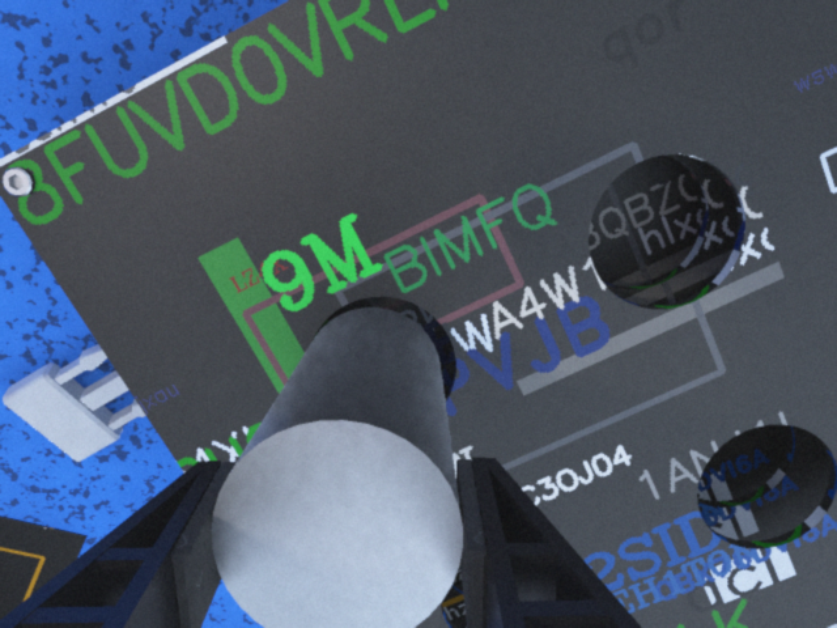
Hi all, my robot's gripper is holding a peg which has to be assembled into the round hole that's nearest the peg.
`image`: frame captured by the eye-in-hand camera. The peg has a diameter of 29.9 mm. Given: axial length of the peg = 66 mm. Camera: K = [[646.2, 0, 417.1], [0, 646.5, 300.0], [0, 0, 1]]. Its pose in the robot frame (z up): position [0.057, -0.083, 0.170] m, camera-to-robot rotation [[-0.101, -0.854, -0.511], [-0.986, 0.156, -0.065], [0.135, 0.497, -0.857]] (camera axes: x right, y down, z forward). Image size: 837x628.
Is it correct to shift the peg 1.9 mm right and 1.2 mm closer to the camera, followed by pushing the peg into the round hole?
No. Tilt the peg's back end 4° farther from the camera, pivoting on its tip. Then make that move, and push it straight in.

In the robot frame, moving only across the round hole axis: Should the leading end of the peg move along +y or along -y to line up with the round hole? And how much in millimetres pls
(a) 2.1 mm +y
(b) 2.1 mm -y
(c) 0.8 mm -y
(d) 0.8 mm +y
b

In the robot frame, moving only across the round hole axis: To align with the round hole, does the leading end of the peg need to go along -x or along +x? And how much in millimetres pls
+x, 0.7 mm

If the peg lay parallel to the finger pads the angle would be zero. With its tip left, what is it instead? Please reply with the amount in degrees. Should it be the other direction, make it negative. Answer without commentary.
0

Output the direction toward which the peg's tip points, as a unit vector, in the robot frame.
[-0.34, -0.09, -0.94]

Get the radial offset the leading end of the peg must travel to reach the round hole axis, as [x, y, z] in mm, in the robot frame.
[0.7, -2.1, 0.0]

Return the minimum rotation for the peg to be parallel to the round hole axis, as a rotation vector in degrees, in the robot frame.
[0, -4, 1]
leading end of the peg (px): (372, 374)
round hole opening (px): (382, 368)
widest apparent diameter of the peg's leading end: 137 px
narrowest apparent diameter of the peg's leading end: 130 px
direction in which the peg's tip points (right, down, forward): [0.00, -0.19, 0.98]
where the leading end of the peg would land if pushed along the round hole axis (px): (372, 372)
